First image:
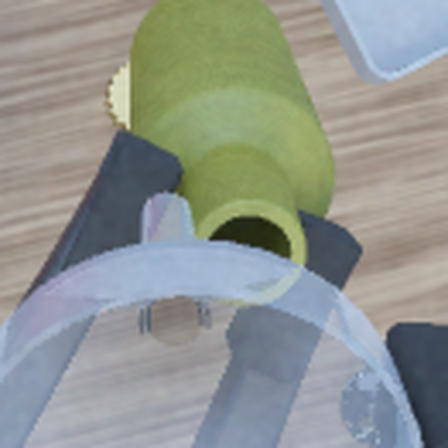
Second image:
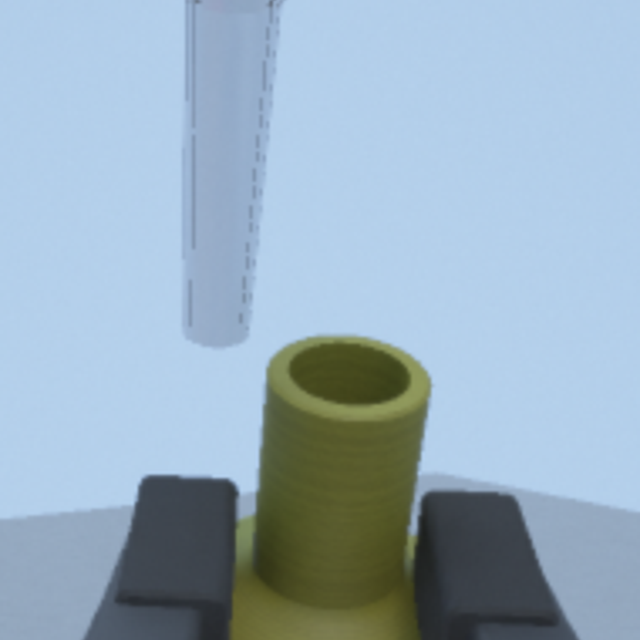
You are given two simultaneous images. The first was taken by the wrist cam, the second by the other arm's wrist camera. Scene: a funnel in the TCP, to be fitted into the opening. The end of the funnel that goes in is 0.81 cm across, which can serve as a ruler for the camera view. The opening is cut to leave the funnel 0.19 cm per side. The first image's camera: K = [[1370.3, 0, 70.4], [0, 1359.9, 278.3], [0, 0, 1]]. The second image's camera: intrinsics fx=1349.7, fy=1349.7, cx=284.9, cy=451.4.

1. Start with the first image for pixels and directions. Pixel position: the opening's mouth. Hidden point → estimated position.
[247, 255]

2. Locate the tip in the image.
[166, 214]

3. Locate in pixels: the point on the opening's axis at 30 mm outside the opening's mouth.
[268, 359]

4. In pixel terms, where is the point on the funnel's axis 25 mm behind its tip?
[172, 295]

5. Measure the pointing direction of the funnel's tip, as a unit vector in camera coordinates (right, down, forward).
[0.03, -0.42, 0.91]

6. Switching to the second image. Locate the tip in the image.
[215, 331]

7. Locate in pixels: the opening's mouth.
[349, 373]

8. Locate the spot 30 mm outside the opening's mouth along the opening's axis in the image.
[386, 66]

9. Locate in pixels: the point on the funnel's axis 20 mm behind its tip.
[226, 132]

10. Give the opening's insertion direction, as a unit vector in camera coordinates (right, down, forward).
[-0.08, 0.83, 0.55]

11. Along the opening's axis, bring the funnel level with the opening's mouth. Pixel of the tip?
[214, 354]

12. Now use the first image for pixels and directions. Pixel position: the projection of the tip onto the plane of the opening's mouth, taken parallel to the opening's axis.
[166, 207]
